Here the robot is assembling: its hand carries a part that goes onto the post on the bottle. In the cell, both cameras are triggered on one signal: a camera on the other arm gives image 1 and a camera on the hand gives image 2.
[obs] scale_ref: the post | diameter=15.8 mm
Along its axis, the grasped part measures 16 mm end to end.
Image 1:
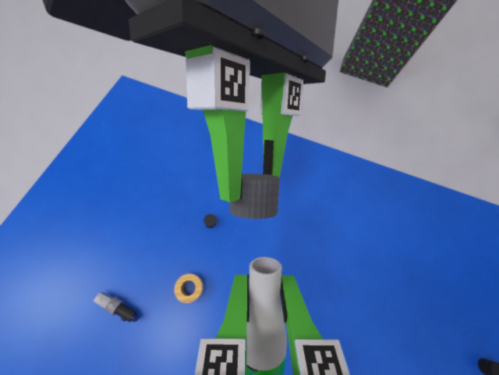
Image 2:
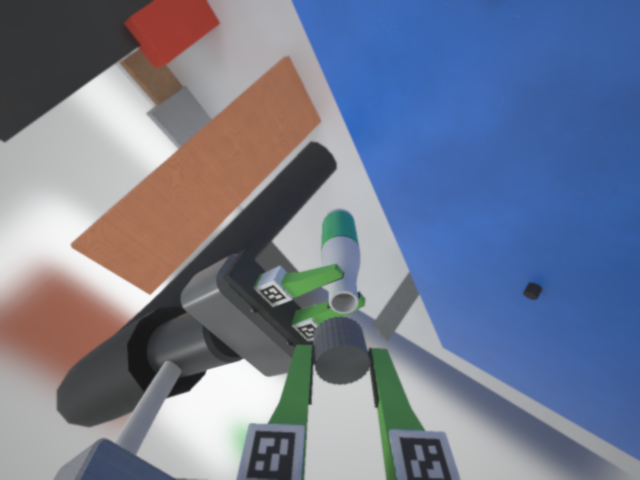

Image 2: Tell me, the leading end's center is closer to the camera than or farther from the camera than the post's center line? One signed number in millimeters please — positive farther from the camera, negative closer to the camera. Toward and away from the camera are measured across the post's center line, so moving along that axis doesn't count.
-5.6
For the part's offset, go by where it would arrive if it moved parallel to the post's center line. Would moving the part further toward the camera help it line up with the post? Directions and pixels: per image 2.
No
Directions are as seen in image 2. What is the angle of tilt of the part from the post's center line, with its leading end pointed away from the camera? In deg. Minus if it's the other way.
2.1
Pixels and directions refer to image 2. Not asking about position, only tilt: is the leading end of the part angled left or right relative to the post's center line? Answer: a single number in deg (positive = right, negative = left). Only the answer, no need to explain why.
-4.8
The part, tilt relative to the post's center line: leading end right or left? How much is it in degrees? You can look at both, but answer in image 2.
left, 4.8 degrees
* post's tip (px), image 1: [265, 265]
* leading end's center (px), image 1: [253, 211]
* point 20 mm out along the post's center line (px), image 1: [267, 228]
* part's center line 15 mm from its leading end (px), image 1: [254, 179]
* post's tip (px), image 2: [343, 302]
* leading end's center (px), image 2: [338, 335]
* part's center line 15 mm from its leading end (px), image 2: [342, 363]
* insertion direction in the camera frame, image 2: [0.02, -0.49, 0.87]
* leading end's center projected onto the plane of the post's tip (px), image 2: [336, 294]
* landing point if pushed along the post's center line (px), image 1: [252, 265]
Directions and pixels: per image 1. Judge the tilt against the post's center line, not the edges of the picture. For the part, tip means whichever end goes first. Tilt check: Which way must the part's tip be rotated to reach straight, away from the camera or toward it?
The tip must be rotated 5.2° away from the camera.
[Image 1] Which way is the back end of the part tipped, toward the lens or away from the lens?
Away from the lens
